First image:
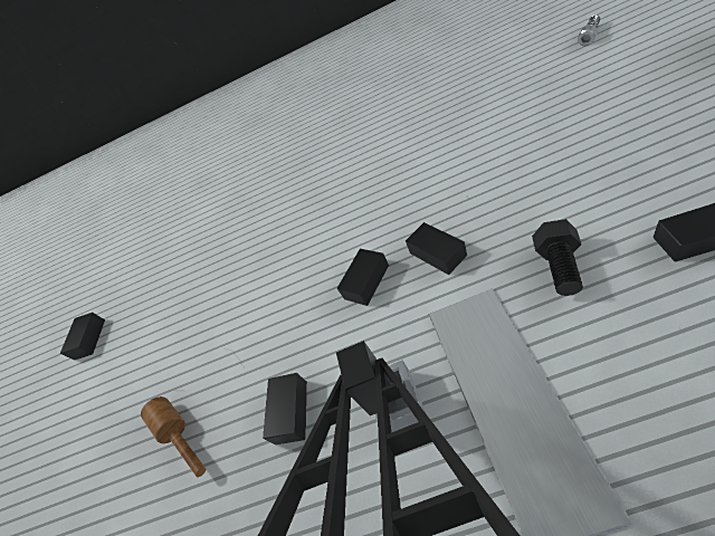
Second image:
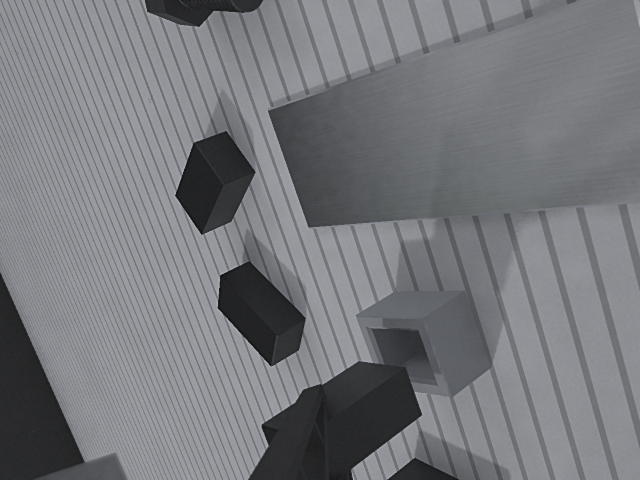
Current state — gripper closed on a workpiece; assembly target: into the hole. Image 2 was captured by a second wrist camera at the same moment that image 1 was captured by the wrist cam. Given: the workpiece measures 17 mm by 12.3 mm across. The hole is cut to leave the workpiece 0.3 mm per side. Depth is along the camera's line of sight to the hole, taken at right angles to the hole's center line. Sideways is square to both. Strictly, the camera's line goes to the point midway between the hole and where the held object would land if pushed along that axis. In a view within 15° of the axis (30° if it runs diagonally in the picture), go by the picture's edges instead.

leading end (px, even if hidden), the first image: [378, 392]
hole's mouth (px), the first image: [391, 391]
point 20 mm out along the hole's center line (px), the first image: [378, 374]
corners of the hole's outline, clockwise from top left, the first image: [372, 380], [397, 369], [410, 404], [383, 415]
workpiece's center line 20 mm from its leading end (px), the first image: [363, 375]
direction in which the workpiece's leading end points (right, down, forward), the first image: [0.33, 0.58, 0.74]
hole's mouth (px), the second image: [400, 355]
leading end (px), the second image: [390, 386]
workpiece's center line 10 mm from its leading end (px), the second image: [360, 407]
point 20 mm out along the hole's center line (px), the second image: [340, 395]
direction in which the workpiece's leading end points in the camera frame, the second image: [0.75, -0.38, 0.54]
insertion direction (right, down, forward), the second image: [0.75, -0.38, 0.54]
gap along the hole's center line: 7 mm
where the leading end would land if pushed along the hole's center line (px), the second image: [410, 372]
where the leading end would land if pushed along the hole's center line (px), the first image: [382, 398]
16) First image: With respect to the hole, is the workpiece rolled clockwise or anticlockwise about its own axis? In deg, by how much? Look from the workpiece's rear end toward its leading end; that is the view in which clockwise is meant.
1° clockwise
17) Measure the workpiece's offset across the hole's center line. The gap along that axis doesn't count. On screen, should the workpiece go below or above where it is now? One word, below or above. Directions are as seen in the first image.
above
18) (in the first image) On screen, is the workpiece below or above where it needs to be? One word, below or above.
below
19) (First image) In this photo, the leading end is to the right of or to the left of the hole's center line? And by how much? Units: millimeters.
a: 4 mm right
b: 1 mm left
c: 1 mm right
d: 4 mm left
d
